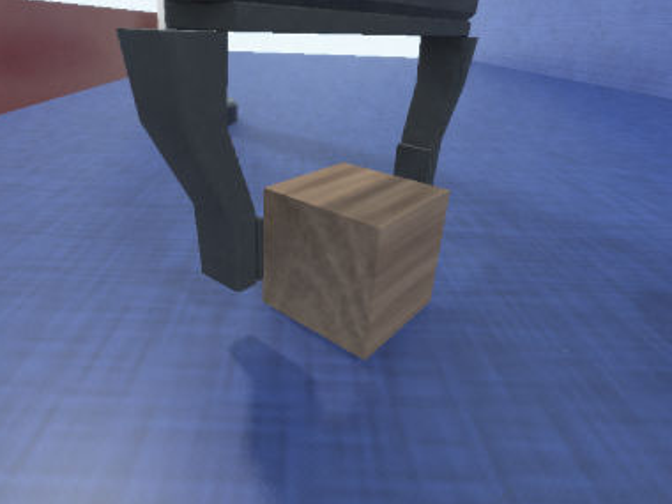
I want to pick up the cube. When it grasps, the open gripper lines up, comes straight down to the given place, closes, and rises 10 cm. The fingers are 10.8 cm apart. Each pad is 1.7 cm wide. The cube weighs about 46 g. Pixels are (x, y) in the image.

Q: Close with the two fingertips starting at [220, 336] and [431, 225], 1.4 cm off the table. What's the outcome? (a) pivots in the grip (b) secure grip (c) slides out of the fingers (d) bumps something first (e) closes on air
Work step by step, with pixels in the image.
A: Way in: clear.
The fingers overlap it by 2.8 cm from their tips.
Width at the pads: 4.2 cm
Once gripped, the pads press on it head-on.
Weight: about 46 g
Center of mass: [352, 248], 0.1 cm horizontally from the middle of where it's gripped
The pads can hold that.
Answer: b
